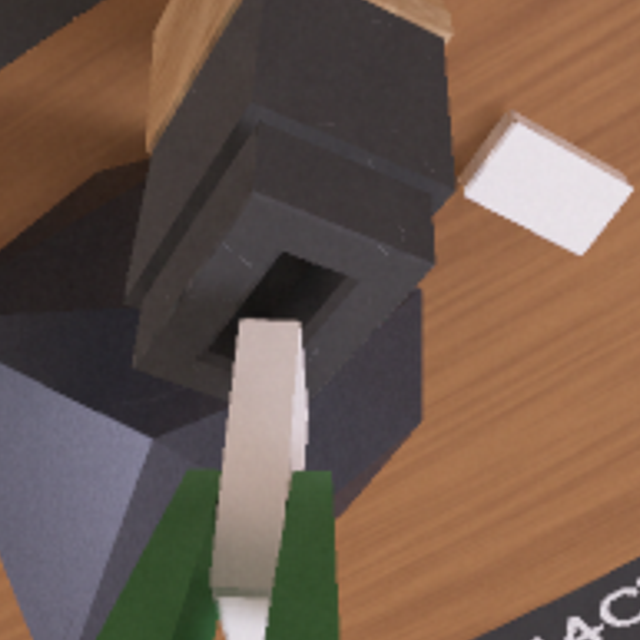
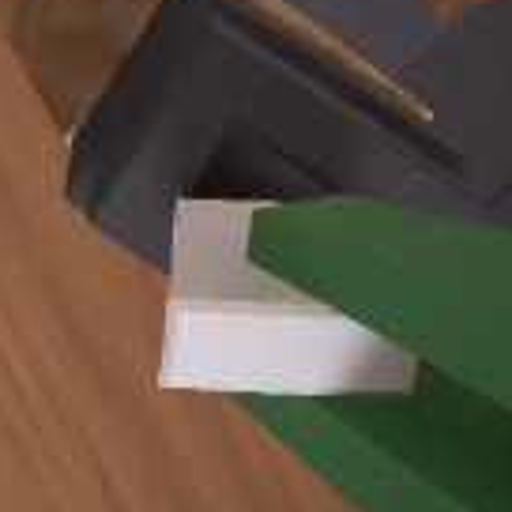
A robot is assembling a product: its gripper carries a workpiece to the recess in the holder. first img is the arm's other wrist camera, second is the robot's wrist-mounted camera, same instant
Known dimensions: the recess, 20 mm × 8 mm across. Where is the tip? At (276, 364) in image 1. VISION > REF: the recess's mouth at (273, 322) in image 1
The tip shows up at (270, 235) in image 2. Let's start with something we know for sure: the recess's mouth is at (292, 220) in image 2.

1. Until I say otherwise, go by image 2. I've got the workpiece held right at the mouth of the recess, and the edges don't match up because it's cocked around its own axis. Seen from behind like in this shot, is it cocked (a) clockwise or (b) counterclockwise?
b
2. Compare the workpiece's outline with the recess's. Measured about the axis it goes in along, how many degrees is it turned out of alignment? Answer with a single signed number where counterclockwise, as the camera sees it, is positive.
+30 degrees
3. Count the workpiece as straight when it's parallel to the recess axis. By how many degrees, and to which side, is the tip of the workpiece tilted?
3° to the right
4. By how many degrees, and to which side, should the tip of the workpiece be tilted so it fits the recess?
3° to the left
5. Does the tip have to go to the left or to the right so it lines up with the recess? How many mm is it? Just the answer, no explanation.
Right, 3 mm
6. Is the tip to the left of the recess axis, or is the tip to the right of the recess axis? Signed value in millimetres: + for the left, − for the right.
3
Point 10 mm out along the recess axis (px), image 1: (268, 393)
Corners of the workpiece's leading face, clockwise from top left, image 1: (247, 318), (294, 320), (302, 406), (259, 404)
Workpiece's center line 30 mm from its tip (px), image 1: (254, 613)
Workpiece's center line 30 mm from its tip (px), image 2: (291, 343)
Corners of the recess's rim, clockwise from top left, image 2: (234, 129), (395, 237), (346, 307), (186, 201)
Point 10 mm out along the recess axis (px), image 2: (306, 251)
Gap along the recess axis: 4 mm
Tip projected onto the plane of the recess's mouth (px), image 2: (265, 223)
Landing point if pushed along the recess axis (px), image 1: (278, 336)
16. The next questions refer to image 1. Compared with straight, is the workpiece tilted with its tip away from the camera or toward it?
It's tilted with its tip toward the camera.
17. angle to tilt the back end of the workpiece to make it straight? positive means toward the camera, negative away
+3°
